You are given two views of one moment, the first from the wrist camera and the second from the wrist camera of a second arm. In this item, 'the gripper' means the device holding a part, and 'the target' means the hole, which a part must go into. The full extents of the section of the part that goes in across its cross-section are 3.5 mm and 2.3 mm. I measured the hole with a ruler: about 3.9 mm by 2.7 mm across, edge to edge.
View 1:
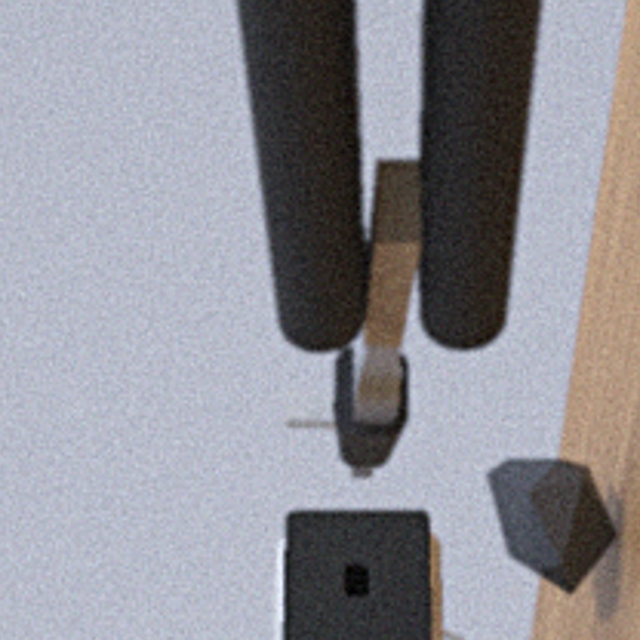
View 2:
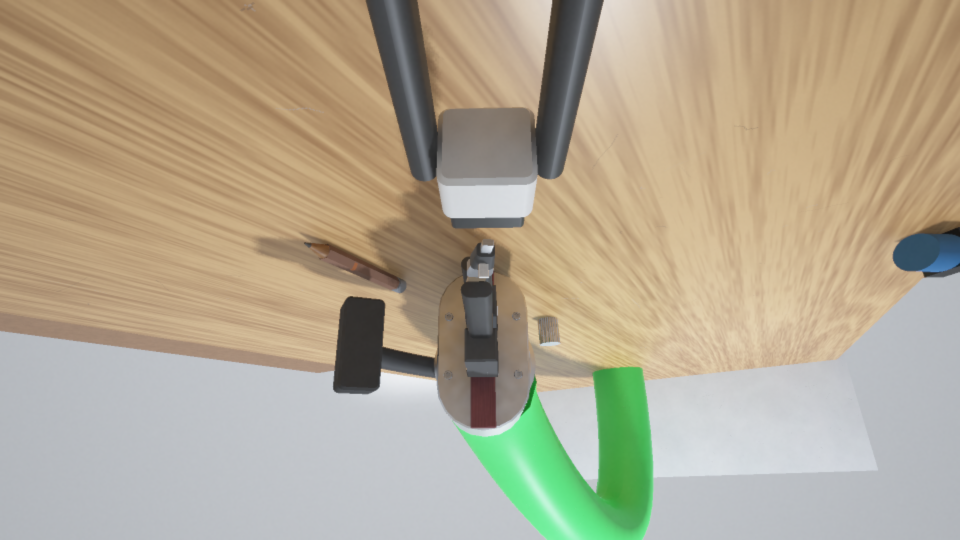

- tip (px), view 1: [361, 462]
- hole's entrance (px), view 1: [357, 579]
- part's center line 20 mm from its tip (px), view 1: [373, 378]
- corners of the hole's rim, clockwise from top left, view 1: [345, 563], [368, 563], [368, 595], [345, 595]
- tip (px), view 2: [488, 242]
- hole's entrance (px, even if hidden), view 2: [487, 199]
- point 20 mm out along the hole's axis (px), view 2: [487, 233]
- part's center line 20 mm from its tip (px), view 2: [481, 263]
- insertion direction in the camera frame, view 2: [-0.02, -0.37, -0.93]
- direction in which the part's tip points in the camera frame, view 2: [0.10, -0.30, -0.95]
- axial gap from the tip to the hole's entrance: 28.5 mm
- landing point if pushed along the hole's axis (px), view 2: [487, 195]
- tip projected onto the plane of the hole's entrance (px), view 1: [367, 578]
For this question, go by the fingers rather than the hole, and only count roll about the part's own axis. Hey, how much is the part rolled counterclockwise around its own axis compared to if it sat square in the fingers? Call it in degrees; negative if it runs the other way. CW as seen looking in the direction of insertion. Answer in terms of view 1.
0
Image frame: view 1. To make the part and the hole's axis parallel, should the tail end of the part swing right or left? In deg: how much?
left, 4°
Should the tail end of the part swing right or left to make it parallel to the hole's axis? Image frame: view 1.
left
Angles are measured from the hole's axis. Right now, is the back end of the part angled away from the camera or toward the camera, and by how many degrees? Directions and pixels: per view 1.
Toward the camera, 7 degrees
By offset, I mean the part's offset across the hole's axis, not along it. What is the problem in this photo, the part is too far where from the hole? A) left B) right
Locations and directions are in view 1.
B
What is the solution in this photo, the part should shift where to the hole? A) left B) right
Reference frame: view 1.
A
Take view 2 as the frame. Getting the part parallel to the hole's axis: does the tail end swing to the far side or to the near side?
near side
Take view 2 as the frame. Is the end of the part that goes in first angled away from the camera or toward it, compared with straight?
toward
